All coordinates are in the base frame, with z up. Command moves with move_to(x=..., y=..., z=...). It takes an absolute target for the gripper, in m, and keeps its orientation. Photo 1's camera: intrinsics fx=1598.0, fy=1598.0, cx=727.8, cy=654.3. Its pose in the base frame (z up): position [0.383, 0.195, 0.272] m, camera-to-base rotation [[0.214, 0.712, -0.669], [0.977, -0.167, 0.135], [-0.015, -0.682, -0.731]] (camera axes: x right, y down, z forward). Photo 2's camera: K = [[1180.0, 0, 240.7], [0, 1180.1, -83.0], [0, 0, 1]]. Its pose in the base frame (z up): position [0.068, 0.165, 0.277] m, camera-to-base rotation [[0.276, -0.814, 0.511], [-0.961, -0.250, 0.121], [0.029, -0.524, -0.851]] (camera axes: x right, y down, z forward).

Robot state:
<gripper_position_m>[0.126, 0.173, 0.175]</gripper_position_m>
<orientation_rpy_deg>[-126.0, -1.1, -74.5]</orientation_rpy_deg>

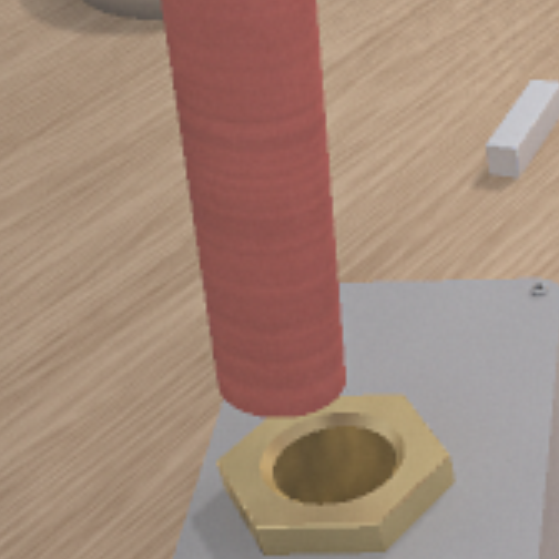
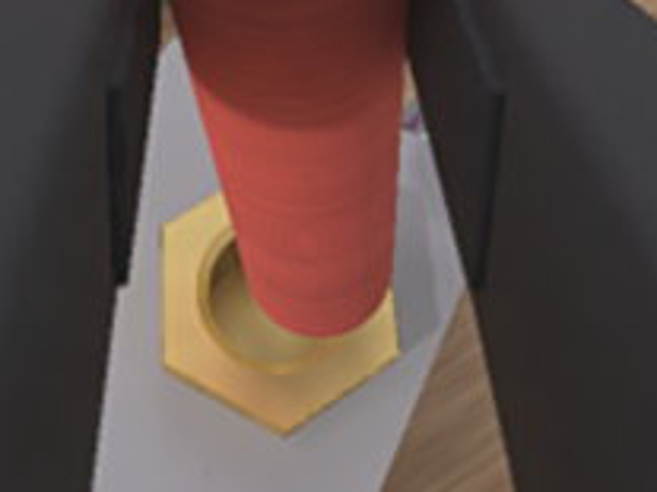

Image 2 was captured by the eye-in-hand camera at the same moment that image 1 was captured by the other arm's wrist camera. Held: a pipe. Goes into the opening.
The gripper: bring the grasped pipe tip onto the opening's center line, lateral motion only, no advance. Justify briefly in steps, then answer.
Now at [0.126, 0.173, 0.175]
Move by [-0.001, 0.006, 0.000]
x: 0.126 - 0.001 = 0.125
y: 0.173 + 0.006 = 0.179
z: 0.175 + 0.000 = 0.175
Answer: move_to(x=0.125, y=0.179, z=0.175)
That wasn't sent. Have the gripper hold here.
move_to(x=0.126, y=0.173, z=0.175)
